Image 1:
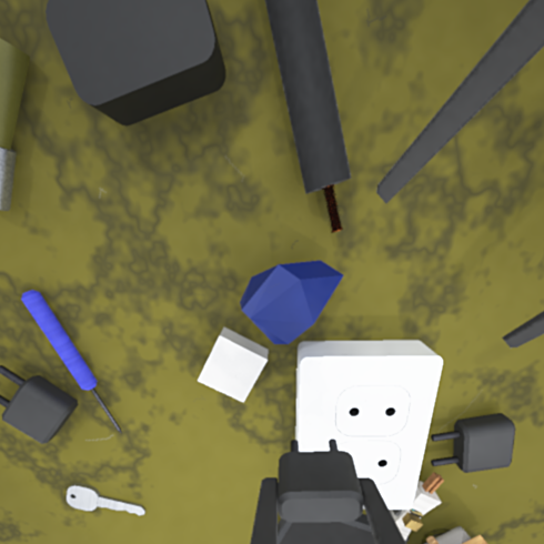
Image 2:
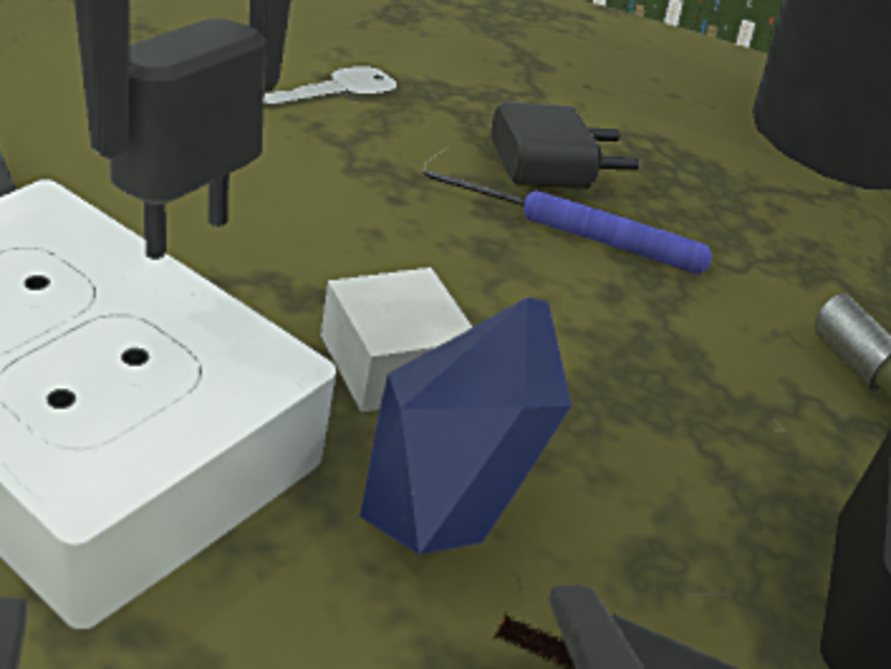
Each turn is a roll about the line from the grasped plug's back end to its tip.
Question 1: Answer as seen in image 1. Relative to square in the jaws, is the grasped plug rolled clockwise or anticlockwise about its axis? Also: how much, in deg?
3.1° anticlockwise
